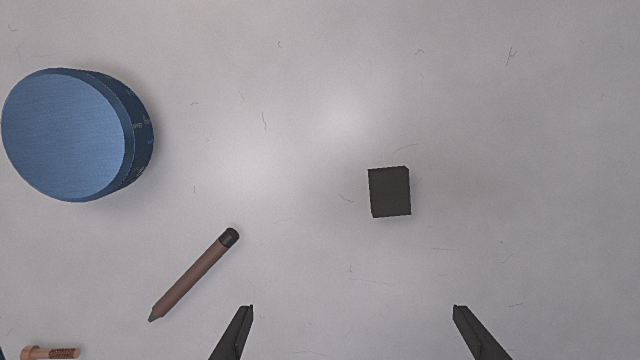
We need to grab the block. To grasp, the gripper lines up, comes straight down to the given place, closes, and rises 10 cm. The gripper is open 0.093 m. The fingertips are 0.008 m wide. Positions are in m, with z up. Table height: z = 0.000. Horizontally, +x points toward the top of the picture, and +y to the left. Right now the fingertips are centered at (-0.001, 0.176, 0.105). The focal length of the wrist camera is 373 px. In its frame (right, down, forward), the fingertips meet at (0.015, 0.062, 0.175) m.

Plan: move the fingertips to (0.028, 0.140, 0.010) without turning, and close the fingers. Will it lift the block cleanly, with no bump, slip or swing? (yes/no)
yes

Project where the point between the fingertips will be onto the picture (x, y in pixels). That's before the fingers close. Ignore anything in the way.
(396, 198)

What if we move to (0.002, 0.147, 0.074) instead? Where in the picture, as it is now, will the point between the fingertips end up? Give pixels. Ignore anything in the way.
(402, 276)

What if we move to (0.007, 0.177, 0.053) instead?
(345, 250)
